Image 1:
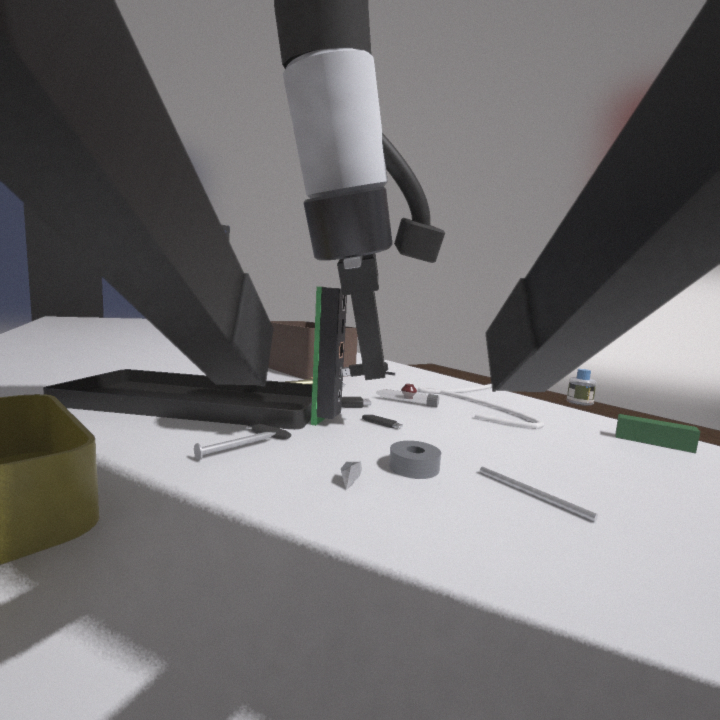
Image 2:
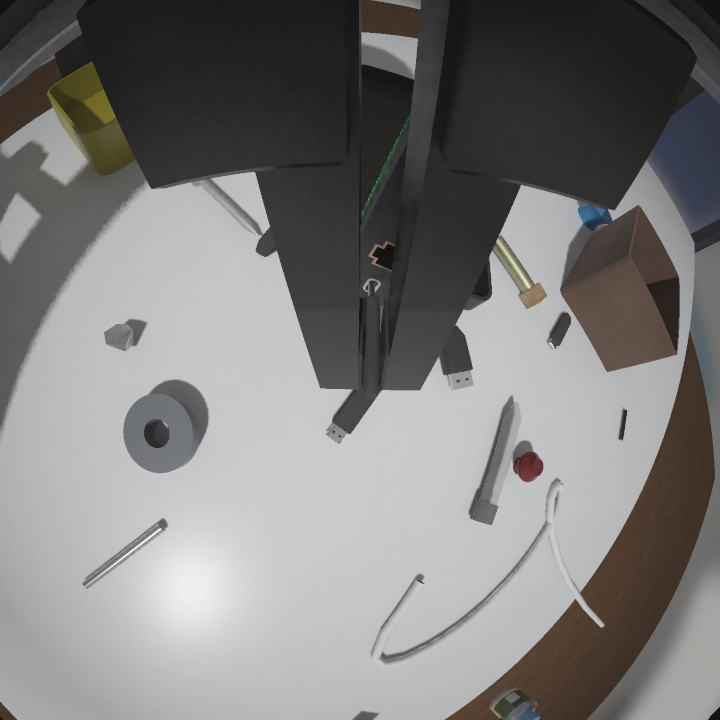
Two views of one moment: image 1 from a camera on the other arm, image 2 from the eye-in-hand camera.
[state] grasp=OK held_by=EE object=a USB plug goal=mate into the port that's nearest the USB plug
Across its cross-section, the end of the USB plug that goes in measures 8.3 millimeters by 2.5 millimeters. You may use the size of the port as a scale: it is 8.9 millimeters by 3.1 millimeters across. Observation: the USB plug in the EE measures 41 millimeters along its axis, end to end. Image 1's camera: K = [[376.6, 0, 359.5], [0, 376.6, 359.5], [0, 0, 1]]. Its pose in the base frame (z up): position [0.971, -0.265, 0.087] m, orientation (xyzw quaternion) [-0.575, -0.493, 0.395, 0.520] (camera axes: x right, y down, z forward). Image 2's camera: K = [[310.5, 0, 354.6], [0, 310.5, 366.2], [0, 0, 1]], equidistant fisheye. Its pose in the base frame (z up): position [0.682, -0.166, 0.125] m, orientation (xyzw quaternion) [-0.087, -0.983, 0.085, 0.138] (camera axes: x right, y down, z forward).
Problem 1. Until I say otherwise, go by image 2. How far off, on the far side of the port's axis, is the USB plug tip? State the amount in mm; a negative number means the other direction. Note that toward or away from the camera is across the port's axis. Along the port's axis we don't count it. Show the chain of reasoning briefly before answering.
Image 2: tip at [371, 288], port at [371, 285]
Image 1: tip at [342, 372], port at [340, 373]
Let g be the gap along the axis, d the offset away from image 2's camera, and s the offset to the right in image 2
s ≈ 0.2 mm
In image 2 it looks 1.1 mm out along the axis: 0.86 g + 0.5 d = 1.1
In image 1 it looks -1.1 mm across the axis (down is positive): 0.93 d - 0.36 s = -1.1
Solving: g = 1.9 mm, d = -1.1 mm
Answer: -1.1

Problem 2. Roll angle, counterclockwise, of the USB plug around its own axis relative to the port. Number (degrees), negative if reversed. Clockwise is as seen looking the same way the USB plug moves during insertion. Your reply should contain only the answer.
17

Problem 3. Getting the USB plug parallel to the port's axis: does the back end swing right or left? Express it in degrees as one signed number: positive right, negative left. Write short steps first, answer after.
Tip at [371, 288]
30 mm back along its center line: [370, 362]
If it were straight, that would be at [348, 363]
The difference has a component of 20.7 px right
At about 3.03 px/mm, that's 20.7 / 3.03 = 6.8 mm
Its back end leans asin(6.8 / 30) = 13° that way, so its tip points left
Answer: -13

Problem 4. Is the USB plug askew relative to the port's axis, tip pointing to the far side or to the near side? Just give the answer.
far side
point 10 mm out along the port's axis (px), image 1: [350, 374]
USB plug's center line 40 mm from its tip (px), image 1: [386, 366]
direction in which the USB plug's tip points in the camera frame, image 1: [-0.99, 0.13, 0.10]
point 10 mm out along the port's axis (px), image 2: [364, 308]
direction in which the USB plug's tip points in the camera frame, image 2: [0.03, -0.92, 0.40]
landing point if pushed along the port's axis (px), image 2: [372, 284]
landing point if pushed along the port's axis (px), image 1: [340, 371]
